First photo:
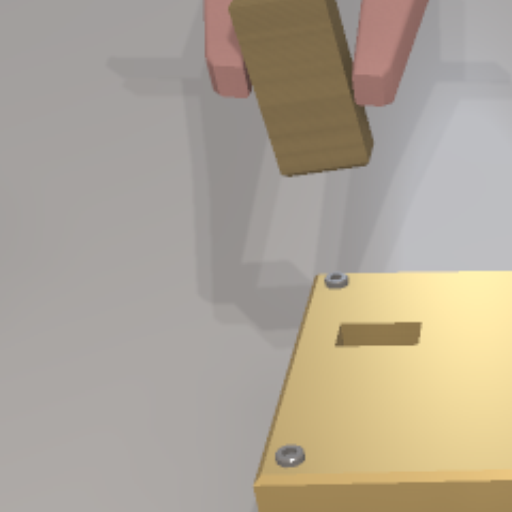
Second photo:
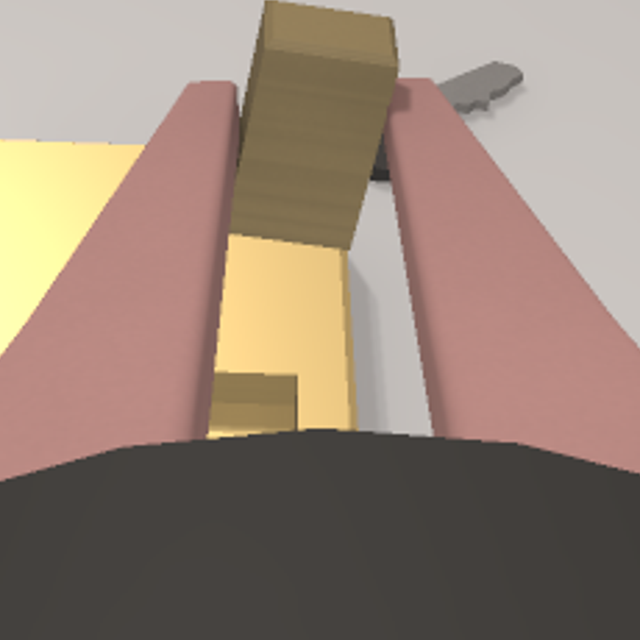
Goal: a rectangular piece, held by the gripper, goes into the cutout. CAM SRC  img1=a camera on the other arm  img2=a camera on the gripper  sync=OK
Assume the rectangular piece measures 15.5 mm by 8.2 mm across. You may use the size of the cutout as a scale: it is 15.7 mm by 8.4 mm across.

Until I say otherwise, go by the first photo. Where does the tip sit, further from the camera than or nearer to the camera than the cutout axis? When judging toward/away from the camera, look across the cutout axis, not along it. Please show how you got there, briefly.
The first photo: tip at (329, 163), cutout at (379, 334)
The second photo: tip at (285, 219), cutout at (239, 401)
Let g be the gap along the axis, d the offset away from the first photo's camera, and s the offset to the right in the first photo
s ≈ -4.5 mm
In the first photo it looks 30.2 mm out along the axis: 0.86 g + 0.51 d + 0.01 s = 30.2
In the second photo it looks 19.4 mm out along the axis: 0.58 g - 0.8 d - 0.16 s = 19.4
Solving: g = 34.3 mm, d = 1.5 mm
Final answer: Further

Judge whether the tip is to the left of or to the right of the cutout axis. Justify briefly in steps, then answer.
Tip at (329, 163), cutout at (379, 334)
Gap along the axis ≈ 34.3 mm
Pushed straight in, it lands at (354, 333)
Its miss has a component of 24.0 px to the left
Scale that way ≈ 5.3 px/mm
Offset = 24.0 / 5.3 = 4.5 mm
Final answer: Left

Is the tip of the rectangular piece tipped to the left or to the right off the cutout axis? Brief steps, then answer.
Tip at (329, 163)
20 mm back along its center line: (296, 50)
If it were straight, that would be at (312, 49)
The difference has a component of 16.3 px to the left
At about 6.17 px/mm, that's 16.3 / 6.17 = 2.6 mm
Its rear end leans asin(2.6 / 20) = 7° that way, so its tip points to the right
Final answer: Right
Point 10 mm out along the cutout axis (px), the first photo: (372, 287)
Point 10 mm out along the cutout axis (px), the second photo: (241, 350)
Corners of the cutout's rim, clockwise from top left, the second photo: (183, 370), (297, 374), (298, 434), (179, 430)
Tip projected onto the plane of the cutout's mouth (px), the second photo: (274, 407)

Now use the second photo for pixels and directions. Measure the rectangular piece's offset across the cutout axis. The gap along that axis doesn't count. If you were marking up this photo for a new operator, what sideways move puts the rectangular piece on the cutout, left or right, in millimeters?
Left, 4.7 mm
